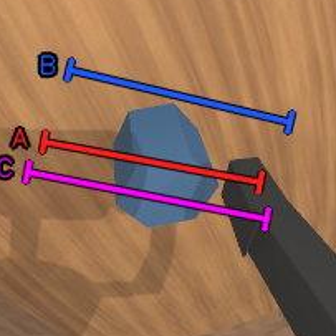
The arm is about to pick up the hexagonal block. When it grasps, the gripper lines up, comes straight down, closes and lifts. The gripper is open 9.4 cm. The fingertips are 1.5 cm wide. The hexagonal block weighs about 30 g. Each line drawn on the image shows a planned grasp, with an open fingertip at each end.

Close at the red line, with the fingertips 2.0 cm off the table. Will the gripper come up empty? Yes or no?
No
